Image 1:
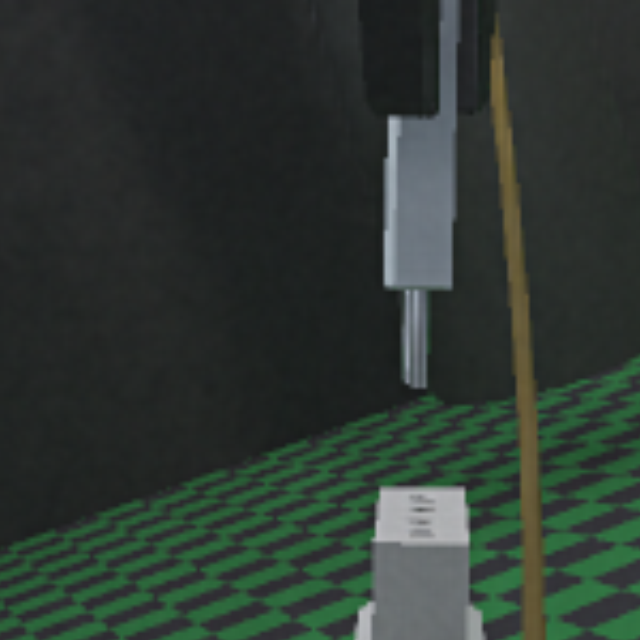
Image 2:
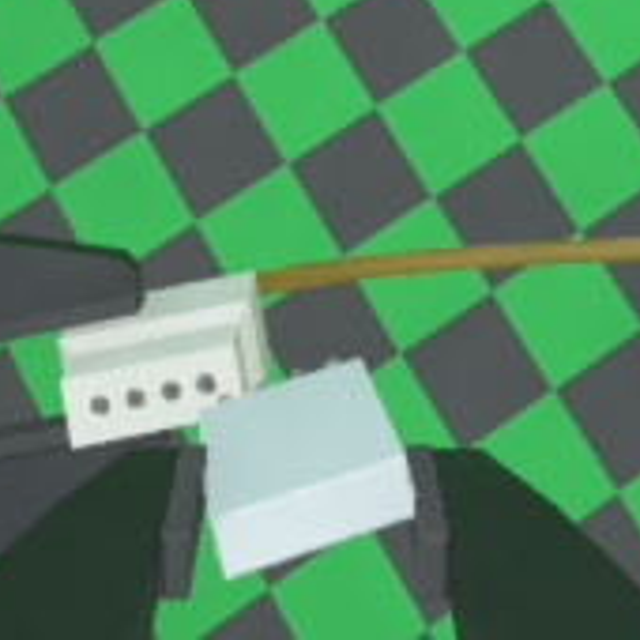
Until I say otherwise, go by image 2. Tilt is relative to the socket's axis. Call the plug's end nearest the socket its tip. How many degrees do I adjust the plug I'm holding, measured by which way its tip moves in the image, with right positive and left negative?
6°
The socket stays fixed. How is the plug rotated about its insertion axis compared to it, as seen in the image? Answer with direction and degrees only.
counterclockwise 4 degrees
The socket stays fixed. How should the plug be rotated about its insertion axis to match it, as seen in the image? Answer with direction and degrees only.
clockwise 4 degrees
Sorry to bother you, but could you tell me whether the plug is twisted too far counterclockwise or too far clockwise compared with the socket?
Counterclockwise
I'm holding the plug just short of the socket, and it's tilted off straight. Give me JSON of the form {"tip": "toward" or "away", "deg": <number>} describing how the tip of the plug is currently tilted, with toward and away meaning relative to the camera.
{"tip": "away", "deg": 2}
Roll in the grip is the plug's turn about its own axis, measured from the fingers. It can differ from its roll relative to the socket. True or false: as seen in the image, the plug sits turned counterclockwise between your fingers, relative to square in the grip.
True
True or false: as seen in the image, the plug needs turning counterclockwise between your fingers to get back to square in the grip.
False
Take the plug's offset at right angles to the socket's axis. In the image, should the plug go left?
Yes
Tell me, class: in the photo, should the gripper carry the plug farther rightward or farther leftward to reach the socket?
It should carry it farther leftward.
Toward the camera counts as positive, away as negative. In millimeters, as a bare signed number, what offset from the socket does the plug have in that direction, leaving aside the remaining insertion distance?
5.6
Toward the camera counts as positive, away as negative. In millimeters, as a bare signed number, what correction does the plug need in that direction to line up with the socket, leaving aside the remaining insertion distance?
-5.6
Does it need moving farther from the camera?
Yes.
